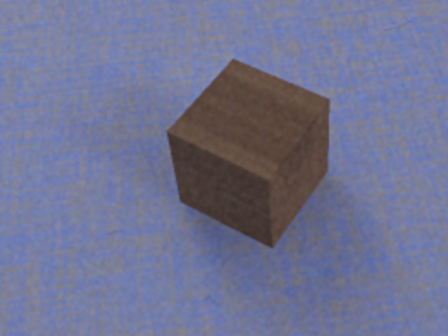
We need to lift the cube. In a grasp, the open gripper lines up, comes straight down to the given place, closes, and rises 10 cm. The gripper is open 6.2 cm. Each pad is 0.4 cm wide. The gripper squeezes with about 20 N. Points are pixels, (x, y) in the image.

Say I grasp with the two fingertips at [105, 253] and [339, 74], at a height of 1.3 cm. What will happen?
It's held firmly, and lifts cleanly.
